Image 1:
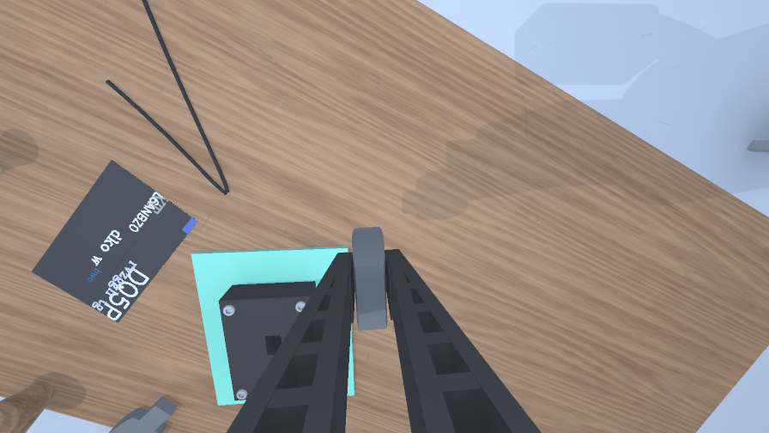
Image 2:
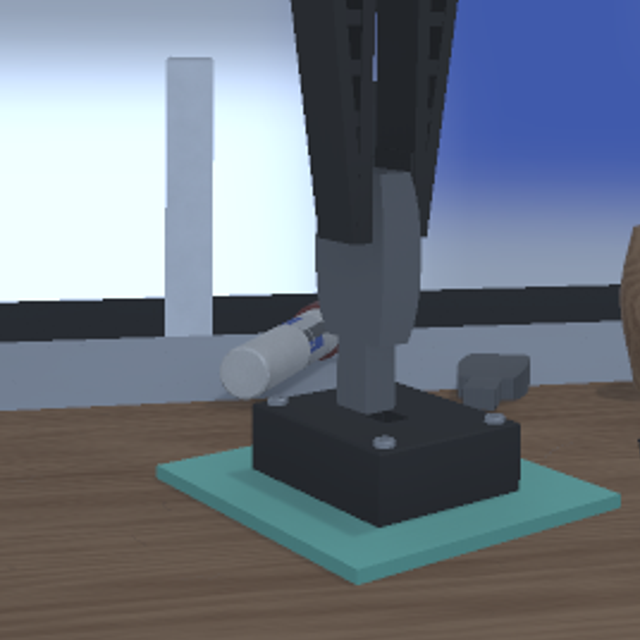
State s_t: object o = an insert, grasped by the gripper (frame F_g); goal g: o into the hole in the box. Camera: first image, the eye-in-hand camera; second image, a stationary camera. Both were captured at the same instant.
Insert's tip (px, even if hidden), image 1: (367, 239)
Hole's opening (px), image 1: (274, 345)
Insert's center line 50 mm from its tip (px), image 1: (370, 290)
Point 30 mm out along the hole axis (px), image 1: (257, 383)
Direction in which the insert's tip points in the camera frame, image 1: [-0.09, -0.25, 0.96]
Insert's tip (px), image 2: (365, 406)
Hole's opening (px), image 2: (385, 416)
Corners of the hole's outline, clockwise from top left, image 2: (359, 413), (384, 408), (410, 418), (385, 423)
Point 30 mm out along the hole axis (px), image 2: (386, 315)
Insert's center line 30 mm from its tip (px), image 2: (367, 277)
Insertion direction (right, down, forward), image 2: [-0.02, 1.00, 0.04]
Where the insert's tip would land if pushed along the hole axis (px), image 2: (364, 521)
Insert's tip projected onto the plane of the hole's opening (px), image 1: (366, 224)
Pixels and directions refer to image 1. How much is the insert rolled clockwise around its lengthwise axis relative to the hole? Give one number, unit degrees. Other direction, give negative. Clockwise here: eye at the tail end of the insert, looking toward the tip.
-1
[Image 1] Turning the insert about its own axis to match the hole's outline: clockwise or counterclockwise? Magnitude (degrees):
Clockwise, 1°
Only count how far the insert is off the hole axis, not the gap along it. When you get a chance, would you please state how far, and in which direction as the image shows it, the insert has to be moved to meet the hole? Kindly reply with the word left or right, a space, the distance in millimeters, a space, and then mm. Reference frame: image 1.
left 31 mm
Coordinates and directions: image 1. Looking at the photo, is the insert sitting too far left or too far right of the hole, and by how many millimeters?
Too far right, 31 mm
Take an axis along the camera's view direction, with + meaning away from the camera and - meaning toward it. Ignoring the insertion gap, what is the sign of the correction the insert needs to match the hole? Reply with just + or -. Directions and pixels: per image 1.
+
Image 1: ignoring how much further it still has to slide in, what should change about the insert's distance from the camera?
make it farther
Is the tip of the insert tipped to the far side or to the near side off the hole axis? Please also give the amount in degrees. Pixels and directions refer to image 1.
0°
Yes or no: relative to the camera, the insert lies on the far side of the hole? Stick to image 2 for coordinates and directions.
No
